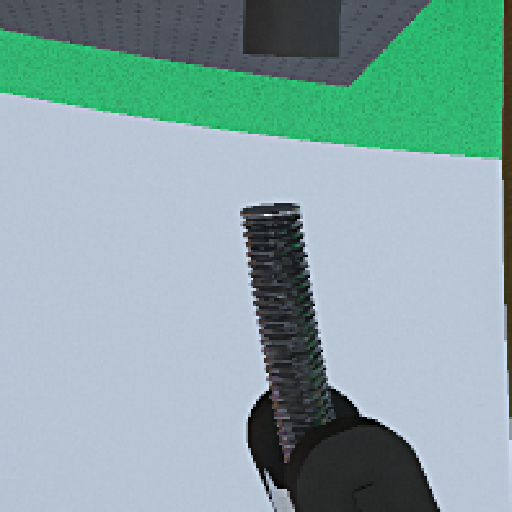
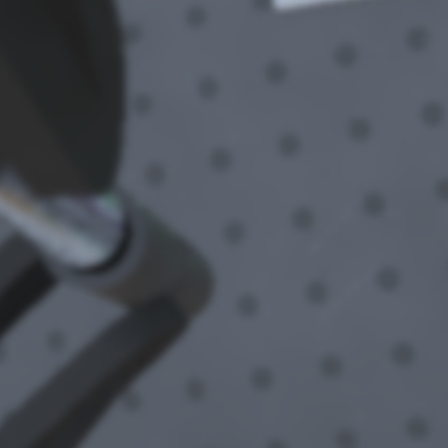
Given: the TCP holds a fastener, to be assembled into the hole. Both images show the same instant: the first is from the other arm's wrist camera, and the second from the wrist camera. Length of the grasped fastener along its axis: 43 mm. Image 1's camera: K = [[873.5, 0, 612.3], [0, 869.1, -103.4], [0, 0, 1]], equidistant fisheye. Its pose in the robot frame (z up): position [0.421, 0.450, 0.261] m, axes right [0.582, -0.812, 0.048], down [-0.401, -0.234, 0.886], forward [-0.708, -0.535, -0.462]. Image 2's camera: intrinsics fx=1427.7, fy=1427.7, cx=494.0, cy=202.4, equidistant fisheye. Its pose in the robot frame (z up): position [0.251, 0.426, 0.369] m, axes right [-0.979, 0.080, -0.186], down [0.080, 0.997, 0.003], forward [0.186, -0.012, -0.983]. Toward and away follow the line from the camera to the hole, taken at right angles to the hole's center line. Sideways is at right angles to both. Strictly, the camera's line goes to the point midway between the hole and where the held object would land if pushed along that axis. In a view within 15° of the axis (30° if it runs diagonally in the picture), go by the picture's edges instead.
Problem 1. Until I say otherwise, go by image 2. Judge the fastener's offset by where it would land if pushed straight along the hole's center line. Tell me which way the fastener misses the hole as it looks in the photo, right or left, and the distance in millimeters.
Right, 3.7 millimeters
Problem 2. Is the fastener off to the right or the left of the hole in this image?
The right
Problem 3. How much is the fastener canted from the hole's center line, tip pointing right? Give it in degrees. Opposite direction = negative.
4
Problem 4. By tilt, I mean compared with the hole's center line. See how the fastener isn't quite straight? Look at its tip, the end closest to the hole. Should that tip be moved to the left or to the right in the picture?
Left
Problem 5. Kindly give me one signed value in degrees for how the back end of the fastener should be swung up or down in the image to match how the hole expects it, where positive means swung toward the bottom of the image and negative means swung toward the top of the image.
+5°
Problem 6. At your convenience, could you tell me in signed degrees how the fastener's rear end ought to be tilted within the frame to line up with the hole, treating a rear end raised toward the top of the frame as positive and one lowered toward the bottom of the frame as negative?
-5°
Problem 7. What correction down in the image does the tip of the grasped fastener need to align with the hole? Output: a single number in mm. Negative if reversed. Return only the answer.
-1.6
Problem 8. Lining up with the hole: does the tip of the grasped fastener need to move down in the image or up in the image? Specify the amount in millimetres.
Up, 1.6 mm
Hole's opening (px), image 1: (291, 56)
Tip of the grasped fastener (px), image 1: (270, 207)
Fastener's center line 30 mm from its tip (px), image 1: (307, 429)
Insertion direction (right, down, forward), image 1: [-0.01, -0.98, 0.19]
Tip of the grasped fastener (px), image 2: (85, 225)
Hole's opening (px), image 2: (91, 234)
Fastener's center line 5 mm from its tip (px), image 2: (69, 212)
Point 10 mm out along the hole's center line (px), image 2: (70, 221)
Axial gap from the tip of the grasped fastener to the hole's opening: 19.1 mm
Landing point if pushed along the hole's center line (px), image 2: (124, 249)
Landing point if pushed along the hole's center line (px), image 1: (269, 55)
